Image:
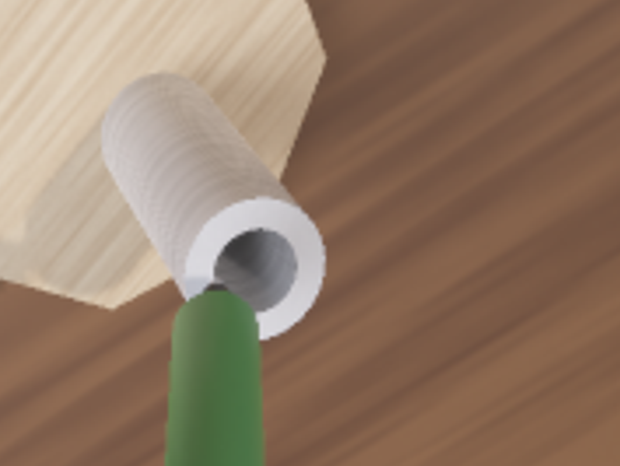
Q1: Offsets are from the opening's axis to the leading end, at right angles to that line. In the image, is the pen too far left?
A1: Yes
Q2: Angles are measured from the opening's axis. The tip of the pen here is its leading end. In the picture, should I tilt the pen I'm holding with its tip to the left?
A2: Yes
